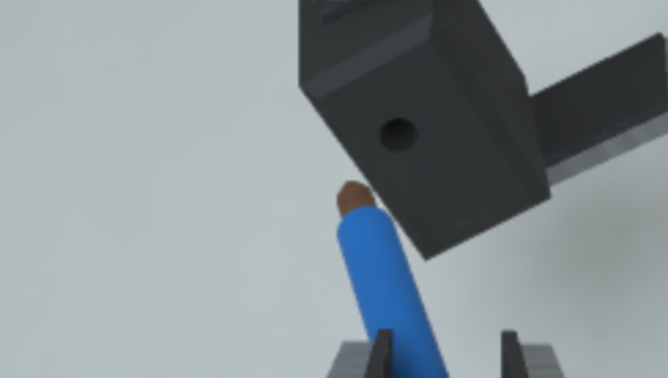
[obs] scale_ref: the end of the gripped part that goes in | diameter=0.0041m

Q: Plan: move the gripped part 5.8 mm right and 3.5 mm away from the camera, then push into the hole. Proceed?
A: No. Swing the gripped part's back end 9° left, pivoting on its tip. Then make that move, and push it straight in.
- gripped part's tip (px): [350, 186]
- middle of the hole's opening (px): [398, 135]
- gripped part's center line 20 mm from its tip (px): [387, 295]
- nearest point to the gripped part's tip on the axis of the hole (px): [405, 209]
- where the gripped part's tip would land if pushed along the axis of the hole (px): [347, 113]
